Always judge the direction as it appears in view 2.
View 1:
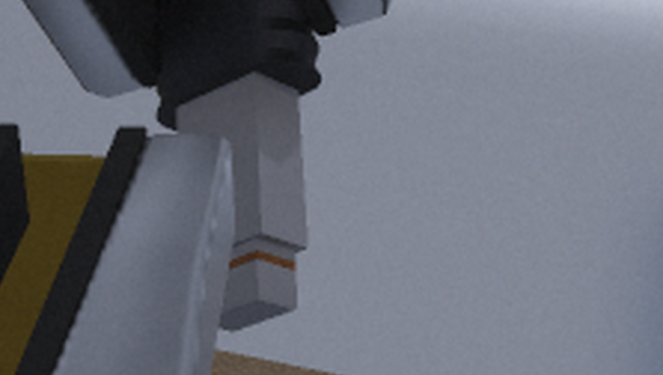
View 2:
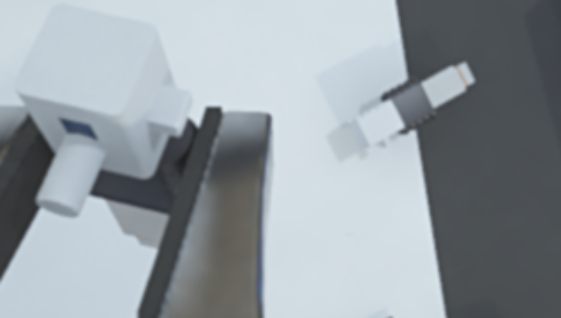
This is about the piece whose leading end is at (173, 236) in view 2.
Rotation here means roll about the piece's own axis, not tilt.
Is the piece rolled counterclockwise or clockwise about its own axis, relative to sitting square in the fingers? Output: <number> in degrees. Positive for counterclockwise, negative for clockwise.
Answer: -13
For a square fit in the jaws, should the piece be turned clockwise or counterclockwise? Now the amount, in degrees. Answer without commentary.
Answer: Counterclockwise, 13 degrees
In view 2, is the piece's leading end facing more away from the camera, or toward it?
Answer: Away
